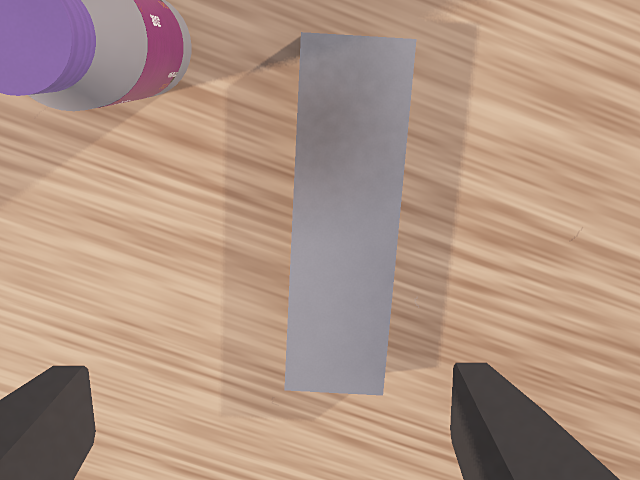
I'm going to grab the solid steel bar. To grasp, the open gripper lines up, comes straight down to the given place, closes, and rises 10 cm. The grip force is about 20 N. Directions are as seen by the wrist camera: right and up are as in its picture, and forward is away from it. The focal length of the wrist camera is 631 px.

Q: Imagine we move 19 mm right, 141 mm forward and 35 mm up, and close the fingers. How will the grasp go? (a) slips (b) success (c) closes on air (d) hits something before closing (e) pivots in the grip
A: b
